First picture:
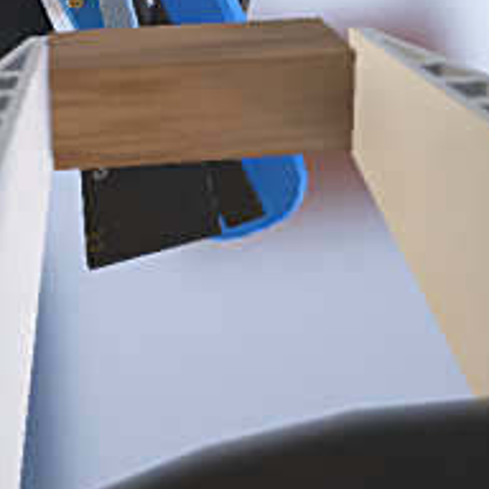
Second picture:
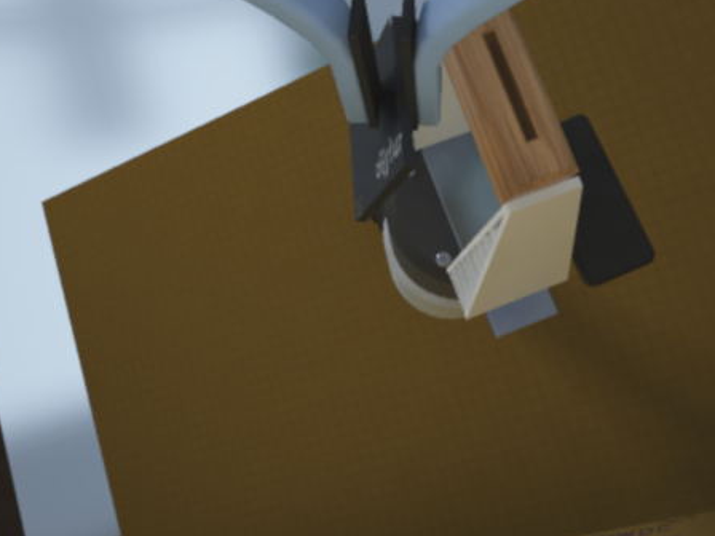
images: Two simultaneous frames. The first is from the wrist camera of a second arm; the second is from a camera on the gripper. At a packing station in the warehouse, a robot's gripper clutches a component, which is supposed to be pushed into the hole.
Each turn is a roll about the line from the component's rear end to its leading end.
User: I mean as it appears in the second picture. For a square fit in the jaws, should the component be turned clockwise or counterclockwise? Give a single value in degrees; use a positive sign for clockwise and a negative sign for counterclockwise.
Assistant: +8.6
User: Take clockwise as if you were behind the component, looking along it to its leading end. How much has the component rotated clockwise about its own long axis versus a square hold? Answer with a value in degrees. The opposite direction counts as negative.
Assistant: -8.6
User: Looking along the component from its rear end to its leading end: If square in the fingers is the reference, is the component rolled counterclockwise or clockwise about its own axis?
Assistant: Counterclockwise
